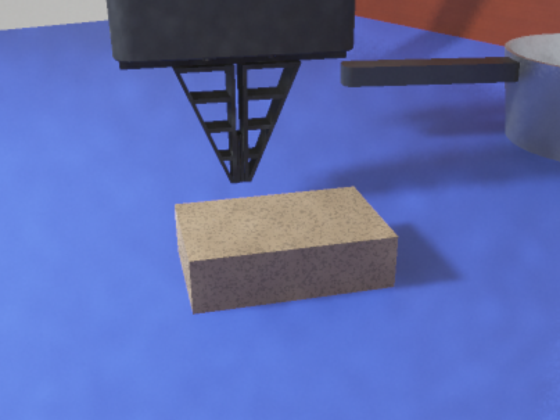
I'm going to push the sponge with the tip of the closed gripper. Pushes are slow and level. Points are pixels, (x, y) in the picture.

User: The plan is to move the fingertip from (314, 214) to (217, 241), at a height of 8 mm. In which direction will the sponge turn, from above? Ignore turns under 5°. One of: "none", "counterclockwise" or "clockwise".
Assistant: counterclockwise
